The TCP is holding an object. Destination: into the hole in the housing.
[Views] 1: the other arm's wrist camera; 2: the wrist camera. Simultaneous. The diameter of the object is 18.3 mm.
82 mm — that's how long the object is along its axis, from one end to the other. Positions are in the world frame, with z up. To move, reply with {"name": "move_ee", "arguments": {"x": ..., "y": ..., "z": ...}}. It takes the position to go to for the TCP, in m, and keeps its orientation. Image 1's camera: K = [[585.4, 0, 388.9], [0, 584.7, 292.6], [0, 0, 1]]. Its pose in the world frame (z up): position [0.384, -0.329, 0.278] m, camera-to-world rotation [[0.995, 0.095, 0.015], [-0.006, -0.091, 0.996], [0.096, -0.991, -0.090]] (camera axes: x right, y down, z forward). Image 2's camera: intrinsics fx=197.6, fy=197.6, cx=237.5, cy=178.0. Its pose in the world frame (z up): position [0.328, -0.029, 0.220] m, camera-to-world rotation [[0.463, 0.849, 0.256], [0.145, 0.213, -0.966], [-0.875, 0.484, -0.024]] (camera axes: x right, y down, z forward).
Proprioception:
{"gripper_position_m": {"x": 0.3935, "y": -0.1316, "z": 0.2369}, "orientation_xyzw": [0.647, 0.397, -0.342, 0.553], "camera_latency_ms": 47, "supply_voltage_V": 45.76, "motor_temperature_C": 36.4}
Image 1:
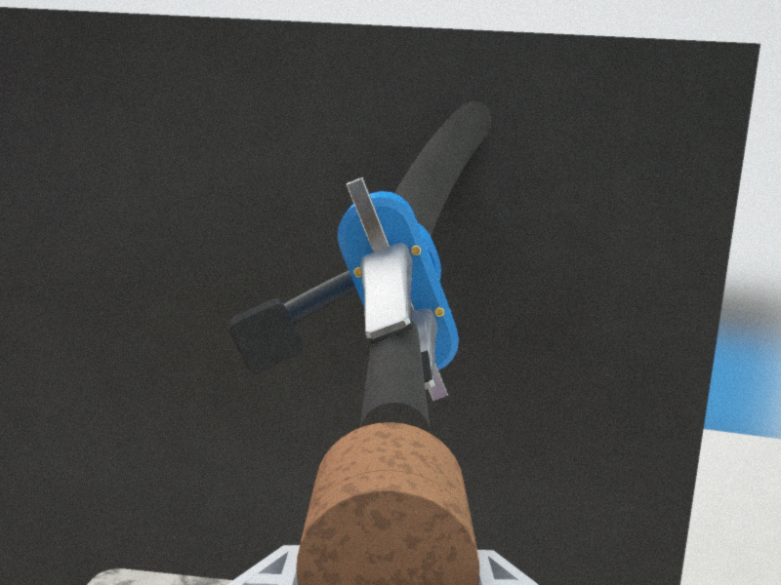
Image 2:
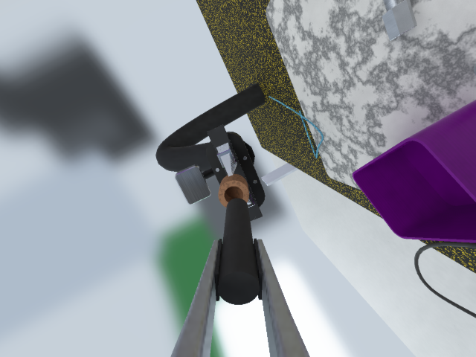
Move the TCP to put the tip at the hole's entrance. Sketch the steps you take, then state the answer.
Now at {"x": 0.3935, "y": -0.1316, "z": 0.2369}
Move by {"x": -0.0014, "y": -0.0301, "z": -0.0015}
x: 0.3935 - 0.0014 = 0.3921
y: -0.1316 - 0.0301 = -0.1617
z: 0.2369 - 0.0015 = 0.2354
Answer: {"name": "move_ee", "arguments": {"x": 0.3921, "y": -0.1617, "z": 0.2354}}
